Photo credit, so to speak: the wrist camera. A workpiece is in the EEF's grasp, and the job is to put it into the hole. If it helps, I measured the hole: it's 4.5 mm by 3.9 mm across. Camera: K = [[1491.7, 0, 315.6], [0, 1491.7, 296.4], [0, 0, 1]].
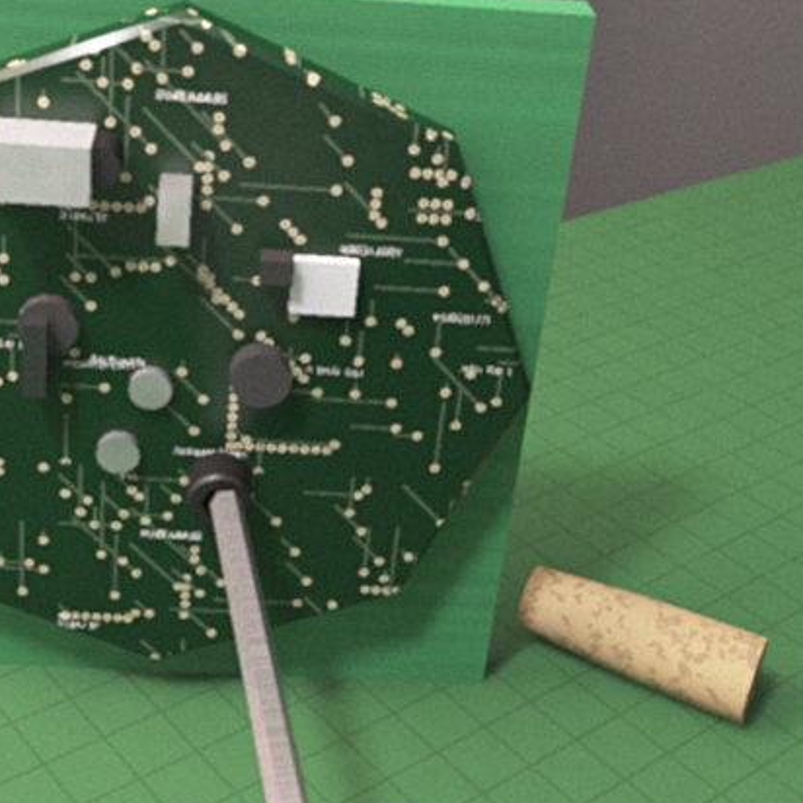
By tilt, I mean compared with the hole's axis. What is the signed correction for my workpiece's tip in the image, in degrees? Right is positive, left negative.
7°
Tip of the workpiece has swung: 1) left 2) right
1
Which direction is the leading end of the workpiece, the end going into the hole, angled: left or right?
left
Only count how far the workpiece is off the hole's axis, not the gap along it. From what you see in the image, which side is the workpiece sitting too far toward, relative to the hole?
The right
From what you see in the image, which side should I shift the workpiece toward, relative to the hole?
The left
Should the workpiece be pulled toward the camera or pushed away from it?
pushed
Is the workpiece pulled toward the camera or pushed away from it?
pulled
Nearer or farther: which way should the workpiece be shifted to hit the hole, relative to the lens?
Farther
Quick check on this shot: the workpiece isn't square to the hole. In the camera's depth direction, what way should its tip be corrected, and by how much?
Toward the camera, 3°
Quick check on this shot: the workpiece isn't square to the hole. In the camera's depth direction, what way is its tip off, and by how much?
Away from the camera, 3°
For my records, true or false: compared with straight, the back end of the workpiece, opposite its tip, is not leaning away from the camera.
True
